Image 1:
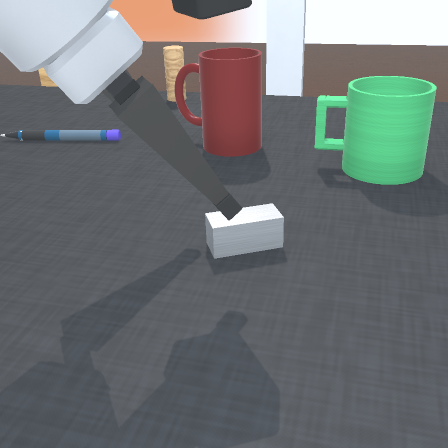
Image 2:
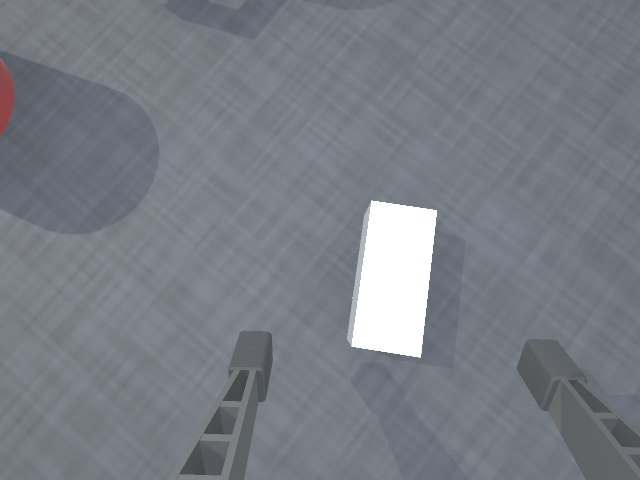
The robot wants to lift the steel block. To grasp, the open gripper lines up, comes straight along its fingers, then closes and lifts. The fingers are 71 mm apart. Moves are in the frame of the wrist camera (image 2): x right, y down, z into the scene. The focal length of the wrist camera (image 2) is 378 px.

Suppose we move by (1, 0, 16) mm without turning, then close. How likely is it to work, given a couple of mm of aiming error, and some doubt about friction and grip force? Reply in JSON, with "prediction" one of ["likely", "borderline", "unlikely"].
{"prediction": "unlikely"}

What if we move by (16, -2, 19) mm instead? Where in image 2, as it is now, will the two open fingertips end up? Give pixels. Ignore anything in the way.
(325, 325) and (535, 331)

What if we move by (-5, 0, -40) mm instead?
(217, 409) and (611, 422)
